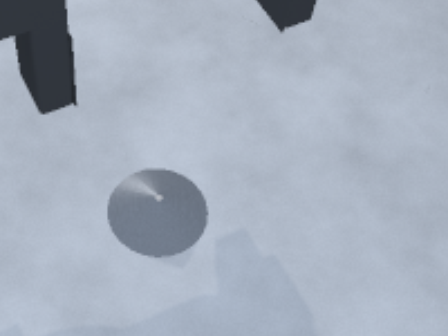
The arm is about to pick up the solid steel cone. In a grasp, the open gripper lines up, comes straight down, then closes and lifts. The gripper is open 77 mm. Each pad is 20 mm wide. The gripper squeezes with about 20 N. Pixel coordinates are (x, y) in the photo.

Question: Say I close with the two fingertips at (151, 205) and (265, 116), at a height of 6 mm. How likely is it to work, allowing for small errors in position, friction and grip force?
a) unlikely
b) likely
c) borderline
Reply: a
